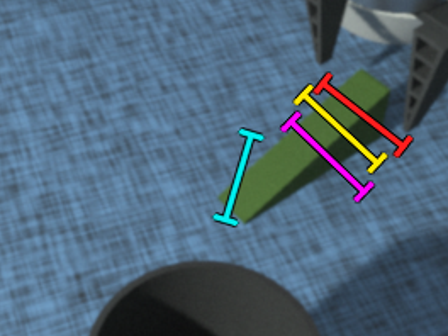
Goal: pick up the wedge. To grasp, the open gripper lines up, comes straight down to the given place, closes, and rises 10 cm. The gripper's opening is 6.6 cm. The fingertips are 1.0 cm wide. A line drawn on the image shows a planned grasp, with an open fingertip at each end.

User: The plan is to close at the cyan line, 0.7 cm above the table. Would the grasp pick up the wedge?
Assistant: No.
